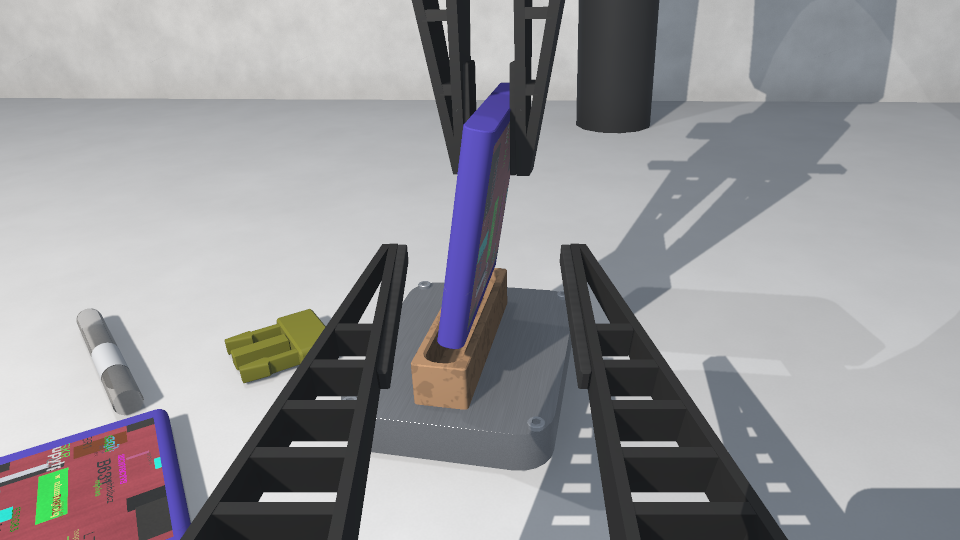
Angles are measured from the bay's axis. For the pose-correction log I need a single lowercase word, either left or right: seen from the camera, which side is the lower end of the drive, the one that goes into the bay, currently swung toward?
left
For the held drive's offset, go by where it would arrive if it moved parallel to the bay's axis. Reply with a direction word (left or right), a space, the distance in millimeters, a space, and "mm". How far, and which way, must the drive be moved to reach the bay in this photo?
left 2.1 mm
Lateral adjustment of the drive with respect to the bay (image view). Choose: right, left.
Left
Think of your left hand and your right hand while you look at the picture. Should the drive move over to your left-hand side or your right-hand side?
It should move over to the left-hand side.
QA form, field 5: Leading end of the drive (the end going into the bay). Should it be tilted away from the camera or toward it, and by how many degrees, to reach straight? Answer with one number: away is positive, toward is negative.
-3°
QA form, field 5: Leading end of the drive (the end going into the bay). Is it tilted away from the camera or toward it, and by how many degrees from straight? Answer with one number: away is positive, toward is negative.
3°
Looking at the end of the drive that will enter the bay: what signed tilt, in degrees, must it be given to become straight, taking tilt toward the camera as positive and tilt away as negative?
3°
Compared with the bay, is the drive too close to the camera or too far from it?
Too close
